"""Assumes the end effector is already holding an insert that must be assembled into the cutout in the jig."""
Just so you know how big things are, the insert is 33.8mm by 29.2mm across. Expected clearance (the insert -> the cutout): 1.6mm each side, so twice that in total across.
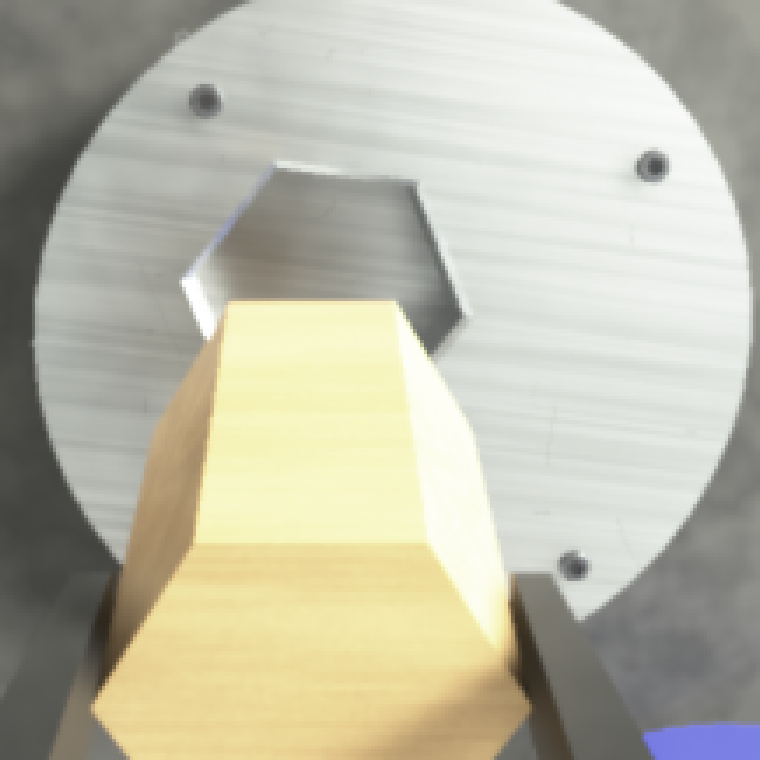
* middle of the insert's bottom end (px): (311, 430)
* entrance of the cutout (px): (329, 298)
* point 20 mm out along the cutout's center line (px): (344, 325)
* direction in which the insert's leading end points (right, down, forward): [0.00, -0.43, 0.90]
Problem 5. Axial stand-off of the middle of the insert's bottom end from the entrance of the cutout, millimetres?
Can't tell exactly from nearly end-on: probably 28 to 48 mm. A side view would help.
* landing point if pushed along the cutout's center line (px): (286, 351)
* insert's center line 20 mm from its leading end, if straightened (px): (328, 484)
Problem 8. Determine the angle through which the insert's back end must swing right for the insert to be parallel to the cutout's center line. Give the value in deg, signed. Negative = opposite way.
4
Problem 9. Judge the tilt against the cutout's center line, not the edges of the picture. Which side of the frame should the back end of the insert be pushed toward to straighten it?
Right
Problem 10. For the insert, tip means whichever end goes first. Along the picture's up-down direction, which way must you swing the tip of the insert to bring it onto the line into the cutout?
Downward
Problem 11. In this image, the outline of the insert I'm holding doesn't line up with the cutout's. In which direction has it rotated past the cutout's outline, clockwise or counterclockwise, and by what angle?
Counterclockwise, 9°.
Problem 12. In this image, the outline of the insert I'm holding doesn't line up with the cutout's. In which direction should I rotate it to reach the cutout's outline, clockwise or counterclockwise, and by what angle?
Clockwise, 9°.
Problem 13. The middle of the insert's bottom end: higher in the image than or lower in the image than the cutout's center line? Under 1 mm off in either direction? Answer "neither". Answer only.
lower
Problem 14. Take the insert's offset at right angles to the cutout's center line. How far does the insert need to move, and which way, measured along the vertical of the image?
7.1 mm toward the top
